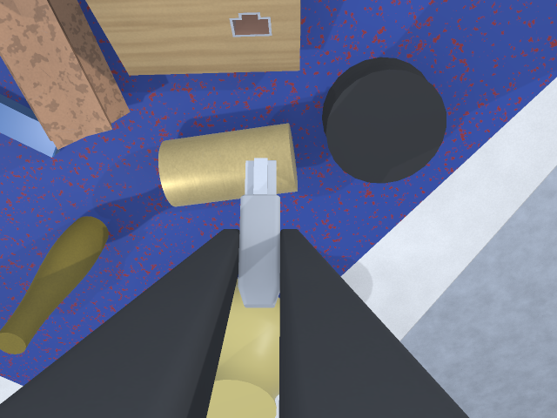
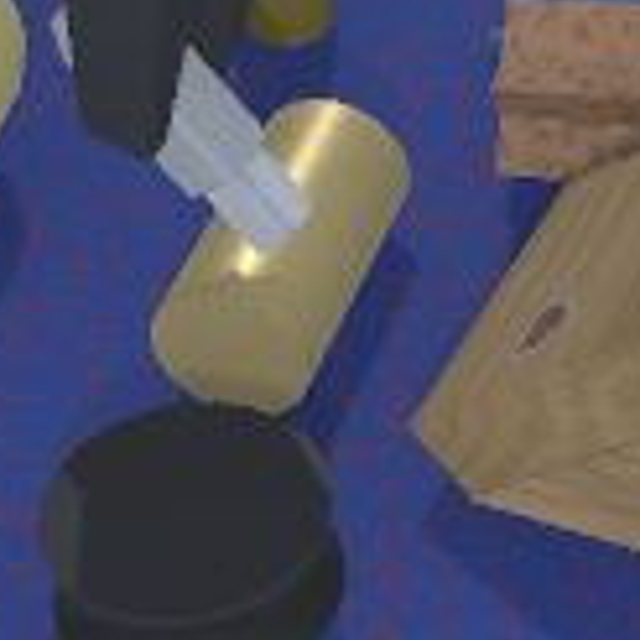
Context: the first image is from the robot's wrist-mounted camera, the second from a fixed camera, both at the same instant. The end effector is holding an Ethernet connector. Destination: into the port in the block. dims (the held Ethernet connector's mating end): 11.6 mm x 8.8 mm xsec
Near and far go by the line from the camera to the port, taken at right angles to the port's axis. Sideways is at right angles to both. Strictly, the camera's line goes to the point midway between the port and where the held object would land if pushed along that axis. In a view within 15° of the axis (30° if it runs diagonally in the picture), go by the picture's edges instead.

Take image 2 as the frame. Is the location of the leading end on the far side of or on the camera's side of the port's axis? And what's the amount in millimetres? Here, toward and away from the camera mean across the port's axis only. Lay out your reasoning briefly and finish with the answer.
Image 2: leading end at x=286, y=229, port at x=541, y=326
Image 1: leading end at x=261, y=163, port at x=251, y=27
Let g be the gap along the axis, d the offset away from image 2's camera, and s the offset to the right in image 2
s ≈ -22.1 mm
In image 2 it looks 42.4 mm out along the axis: 0.94 g + 0.33 d + 0.01 s = 42.4
In image 1 it looks 5.3 mm across the axis (right is positive): -0.57 d - 0.82 s = 5.3
Solving: g = 37.4 mm, d = 22.5 mm
=> far side, 22.5 mm
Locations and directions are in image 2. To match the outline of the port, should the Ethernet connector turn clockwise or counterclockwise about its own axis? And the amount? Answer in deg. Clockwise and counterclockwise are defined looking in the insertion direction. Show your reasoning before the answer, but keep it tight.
Across its leading end, its midline runs from x=269, y=250 to x=302, y=208
Matched to the port, that would run from x=270, y=250 to x=301, y=208
So it's rolled about 2° clockwise
=> counterclockwise, 2°
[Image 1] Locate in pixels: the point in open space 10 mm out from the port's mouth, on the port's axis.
x=250, y=50
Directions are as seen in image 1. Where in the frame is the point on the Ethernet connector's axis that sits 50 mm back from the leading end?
x=259, y=294
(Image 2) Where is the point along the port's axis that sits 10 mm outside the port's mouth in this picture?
x=505, y=285
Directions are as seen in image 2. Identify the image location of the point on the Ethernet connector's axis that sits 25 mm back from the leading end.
x=191, y=124
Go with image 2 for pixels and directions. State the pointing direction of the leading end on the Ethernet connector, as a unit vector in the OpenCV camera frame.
[0.59, 0.73, 0.35]
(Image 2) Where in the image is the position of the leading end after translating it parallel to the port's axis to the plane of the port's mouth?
x=419, y=378
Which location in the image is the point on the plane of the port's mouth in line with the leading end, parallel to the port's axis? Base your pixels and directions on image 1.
x=262, y=82
